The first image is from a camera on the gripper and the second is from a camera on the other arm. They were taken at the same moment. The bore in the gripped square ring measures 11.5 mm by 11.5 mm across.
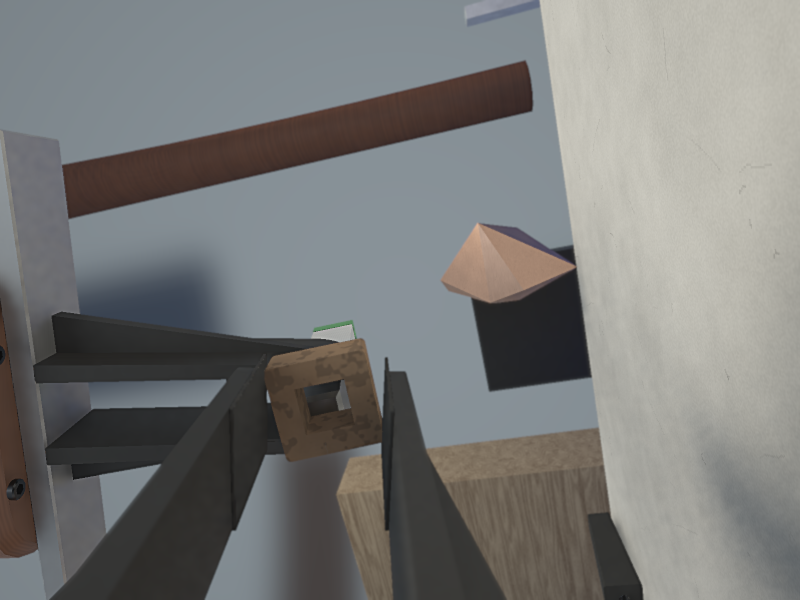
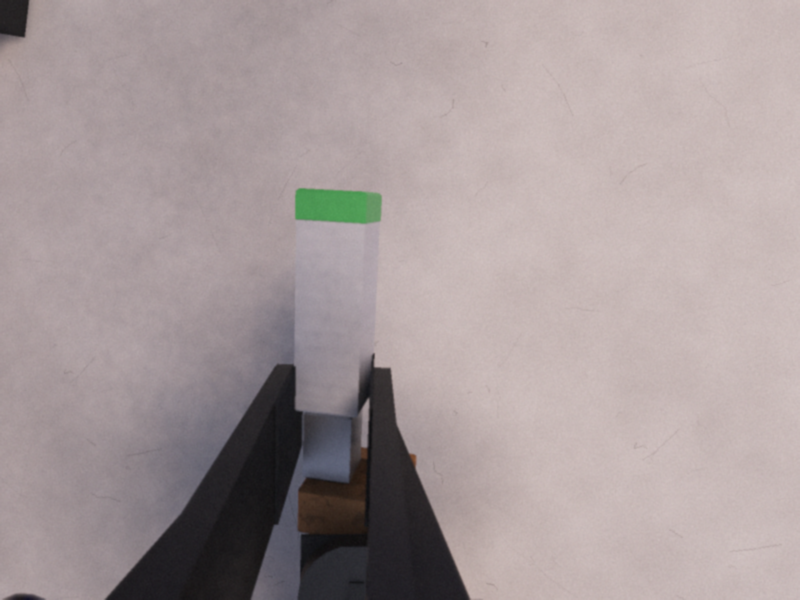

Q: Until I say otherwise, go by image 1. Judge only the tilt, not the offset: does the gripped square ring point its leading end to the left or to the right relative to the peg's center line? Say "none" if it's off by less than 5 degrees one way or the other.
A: none
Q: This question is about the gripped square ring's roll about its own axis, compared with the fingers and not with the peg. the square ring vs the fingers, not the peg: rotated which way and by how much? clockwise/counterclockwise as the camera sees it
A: counterclockwise, 13.9°
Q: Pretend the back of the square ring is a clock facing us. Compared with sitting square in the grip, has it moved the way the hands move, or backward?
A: It has moved backward, 13.9°.
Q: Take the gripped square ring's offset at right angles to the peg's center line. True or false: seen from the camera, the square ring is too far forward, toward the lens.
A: True
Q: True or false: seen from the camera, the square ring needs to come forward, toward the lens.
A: False
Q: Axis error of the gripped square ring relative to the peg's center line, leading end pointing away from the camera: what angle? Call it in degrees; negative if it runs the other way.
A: 0.0
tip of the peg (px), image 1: (323,415)
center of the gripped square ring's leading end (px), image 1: (328,390)
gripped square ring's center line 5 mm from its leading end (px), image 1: (326,398)
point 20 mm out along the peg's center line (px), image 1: (315,456)
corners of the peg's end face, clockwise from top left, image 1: (303,404), (335,397), (343,427), (310,433)
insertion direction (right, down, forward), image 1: [-0.06, -0.21, 0.98]
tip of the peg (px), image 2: (332,472)
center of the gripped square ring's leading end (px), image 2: (361,470)
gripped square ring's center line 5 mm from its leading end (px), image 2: (360,490)
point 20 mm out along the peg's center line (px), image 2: (330,549)
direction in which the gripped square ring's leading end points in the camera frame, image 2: [0.05, -0.98, -0.19]
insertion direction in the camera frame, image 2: [0.05, -0.98, -0.19]
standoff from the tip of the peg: 0.2 mm
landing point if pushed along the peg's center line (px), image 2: (361,470)
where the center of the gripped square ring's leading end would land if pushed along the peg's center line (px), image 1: (328,390)
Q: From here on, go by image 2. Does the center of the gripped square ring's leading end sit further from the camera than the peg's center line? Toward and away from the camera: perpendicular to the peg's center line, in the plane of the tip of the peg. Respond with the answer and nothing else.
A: yes
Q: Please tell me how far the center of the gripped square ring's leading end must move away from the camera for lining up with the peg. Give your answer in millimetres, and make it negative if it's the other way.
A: -1.0
